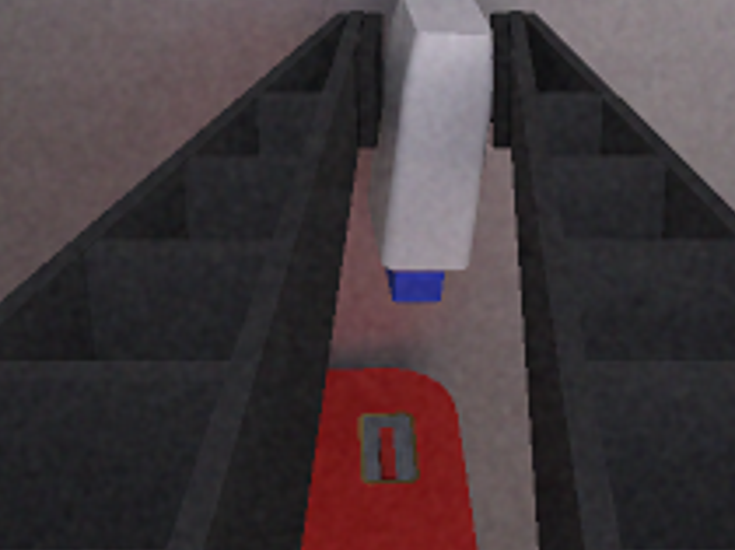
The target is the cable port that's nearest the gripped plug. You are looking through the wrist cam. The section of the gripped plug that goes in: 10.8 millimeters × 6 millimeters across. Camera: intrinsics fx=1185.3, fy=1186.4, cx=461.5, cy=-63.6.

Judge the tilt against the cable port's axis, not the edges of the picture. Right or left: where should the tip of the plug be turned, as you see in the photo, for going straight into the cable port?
right
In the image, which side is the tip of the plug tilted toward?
Left
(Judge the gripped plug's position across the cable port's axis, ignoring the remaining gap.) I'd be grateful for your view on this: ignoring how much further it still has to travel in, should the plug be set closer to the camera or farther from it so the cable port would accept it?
farther
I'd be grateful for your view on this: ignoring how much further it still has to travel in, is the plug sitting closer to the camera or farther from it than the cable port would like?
closer
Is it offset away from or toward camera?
Toward
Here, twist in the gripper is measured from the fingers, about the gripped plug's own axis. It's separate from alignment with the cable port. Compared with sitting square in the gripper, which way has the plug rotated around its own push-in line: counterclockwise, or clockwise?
It has rotated counterclockwise, by 11 degrees.
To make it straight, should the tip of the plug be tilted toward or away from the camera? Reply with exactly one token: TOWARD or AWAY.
AWAY
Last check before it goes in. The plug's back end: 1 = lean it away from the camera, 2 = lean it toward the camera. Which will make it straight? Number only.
2
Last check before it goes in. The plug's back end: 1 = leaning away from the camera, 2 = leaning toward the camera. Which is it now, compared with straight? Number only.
1
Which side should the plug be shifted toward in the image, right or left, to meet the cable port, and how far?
Left, 1.6 mm
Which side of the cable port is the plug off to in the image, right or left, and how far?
Right, 1.6 mm
